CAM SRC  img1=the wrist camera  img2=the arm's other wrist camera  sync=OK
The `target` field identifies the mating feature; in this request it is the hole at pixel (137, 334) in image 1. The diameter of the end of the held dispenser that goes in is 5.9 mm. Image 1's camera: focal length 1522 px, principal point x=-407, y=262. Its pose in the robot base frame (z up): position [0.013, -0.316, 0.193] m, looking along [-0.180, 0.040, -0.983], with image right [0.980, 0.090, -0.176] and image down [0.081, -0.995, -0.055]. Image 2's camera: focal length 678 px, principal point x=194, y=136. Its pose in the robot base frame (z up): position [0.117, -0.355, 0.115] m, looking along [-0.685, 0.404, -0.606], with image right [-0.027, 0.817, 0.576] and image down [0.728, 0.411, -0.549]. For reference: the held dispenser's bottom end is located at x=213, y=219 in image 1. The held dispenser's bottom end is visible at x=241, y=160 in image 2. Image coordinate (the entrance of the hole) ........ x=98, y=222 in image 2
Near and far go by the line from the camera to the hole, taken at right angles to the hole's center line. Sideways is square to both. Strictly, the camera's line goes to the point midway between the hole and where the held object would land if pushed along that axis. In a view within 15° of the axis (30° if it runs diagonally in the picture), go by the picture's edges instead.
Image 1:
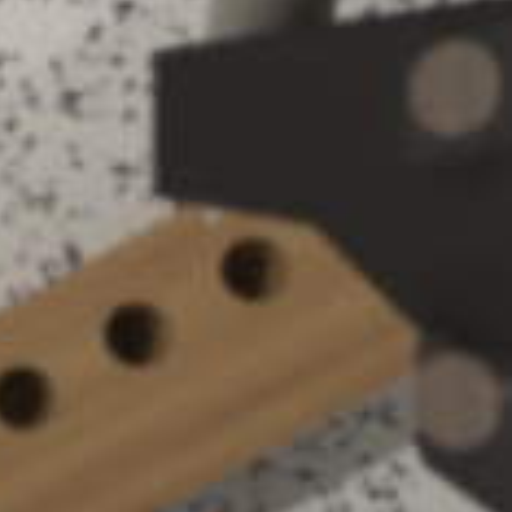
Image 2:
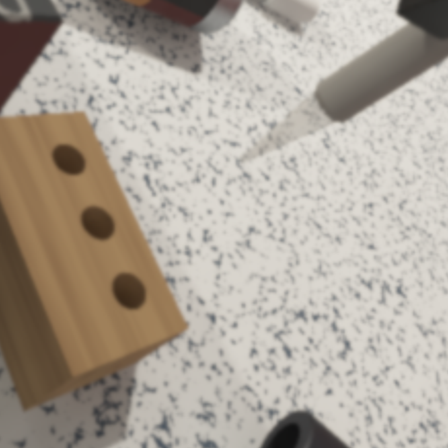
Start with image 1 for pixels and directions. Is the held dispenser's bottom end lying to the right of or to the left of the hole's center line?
Right

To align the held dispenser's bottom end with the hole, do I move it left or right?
Left

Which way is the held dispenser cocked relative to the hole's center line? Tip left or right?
Right

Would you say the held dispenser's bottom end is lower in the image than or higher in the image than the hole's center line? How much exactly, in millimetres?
10.0 mm higher

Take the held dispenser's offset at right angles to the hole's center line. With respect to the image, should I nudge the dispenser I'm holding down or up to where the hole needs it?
down

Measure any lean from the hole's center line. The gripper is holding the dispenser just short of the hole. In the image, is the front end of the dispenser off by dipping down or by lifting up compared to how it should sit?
down

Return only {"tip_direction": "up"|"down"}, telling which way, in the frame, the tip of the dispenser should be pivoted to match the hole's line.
{"tip_direction": "up"}
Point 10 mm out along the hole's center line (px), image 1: x=154, y=333
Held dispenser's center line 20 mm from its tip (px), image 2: x=342, y=95
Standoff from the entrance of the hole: 30.7 mm
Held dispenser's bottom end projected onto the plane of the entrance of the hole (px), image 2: x=143, y=244
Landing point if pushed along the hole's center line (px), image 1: x=150, y=243
